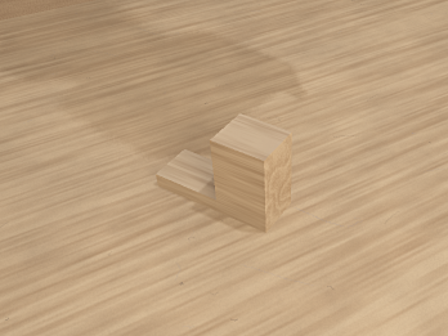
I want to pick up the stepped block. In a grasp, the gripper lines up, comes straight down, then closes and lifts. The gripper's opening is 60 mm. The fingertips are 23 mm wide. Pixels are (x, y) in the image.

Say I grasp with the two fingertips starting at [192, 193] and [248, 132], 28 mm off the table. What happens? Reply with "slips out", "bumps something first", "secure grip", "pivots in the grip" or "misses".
secure grip
